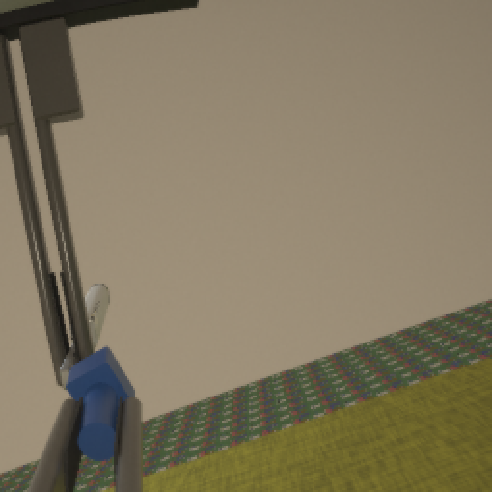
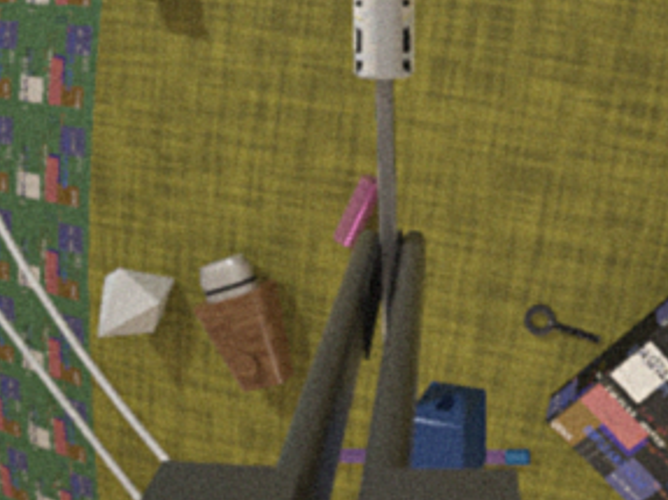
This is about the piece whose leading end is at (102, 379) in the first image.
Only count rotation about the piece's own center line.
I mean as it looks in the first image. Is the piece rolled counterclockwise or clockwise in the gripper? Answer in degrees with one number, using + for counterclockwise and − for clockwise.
+28
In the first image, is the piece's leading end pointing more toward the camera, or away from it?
away
